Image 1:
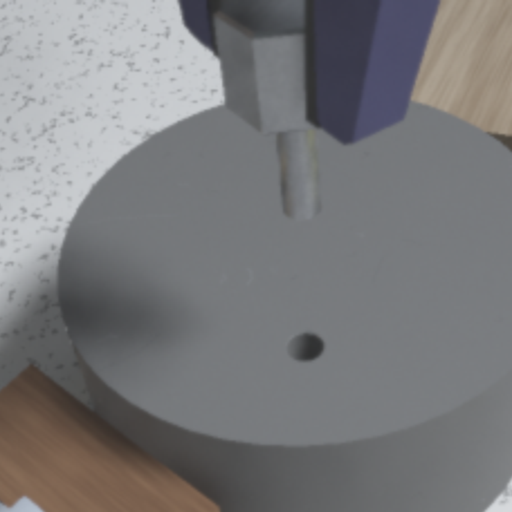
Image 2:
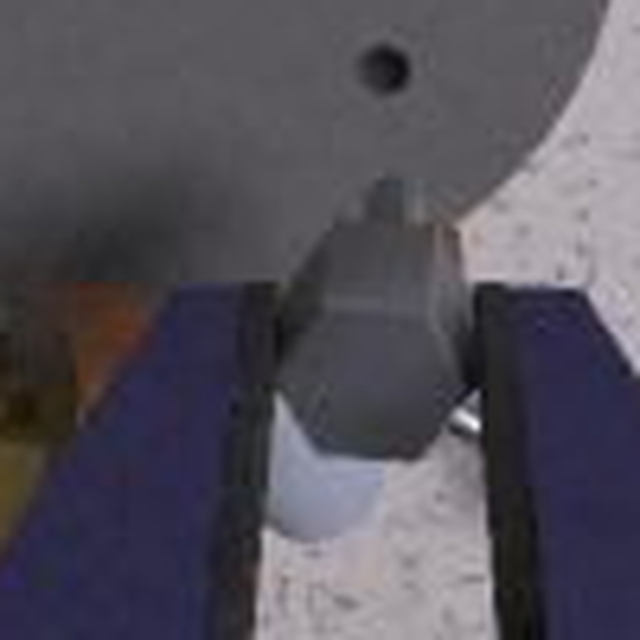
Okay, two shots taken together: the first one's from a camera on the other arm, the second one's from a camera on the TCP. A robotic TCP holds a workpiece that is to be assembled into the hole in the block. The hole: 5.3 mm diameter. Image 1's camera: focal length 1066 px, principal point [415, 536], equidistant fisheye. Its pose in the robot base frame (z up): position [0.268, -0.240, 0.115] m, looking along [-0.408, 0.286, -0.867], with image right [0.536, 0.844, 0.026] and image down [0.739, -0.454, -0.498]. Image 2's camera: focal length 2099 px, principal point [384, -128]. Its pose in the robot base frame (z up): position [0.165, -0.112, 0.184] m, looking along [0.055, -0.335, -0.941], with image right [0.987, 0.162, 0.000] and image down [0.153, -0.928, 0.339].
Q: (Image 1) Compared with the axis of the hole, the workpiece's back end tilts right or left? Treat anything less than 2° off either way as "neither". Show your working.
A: Tip at [302, 207]
20 mm back along its center line: [290, 69]
If it were straight, that would be at [293, 75]
The difference has a component of 2.4 px left
At about 9.18 px/mm, that's 2.4 / 9.18 = 0.3 mm
Its back end leans asin(0.3 / 20) = 1° that way, so its tip points right
So: neither
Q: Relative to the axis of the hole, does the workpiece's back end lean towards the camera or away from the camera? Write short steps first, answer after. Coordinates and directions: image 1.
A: Tip at [302, 207]
20 mm back along its center line: [290, 69]
If it were straight, that would be at [293, 75]
The difference has a component of 6.9 px away from the camera
At about 5.07 px/mm, that's 6.9 / 5.07 = 1.4 mm
Its back end leans asin(1.4 / 20) = 4° that way, so its tip points towards the camera
So: away
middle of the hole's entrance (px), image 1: [305, 346]
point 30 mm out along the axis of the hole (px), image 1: [291, 188]
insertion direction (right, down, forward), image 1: [-0.03, 0.50, 0.87]
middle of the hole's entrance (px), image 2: [382, 71]
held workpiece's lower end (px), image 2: [394, 201]
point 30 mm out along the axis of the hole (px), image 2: [382, 225]
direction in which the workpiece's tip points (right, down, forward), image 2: [0.06, -0.31, 0.95]
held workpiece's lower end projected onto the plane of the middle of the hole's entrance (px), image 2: [392, 65]
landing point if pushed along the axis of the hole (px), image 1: [313, 348]
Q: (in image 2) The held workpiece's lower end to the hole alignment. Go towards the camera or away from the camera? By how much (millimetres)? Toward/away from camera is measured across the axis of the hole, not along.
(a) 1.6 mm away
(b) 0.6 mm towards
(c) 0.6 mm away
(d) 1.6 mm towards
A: c
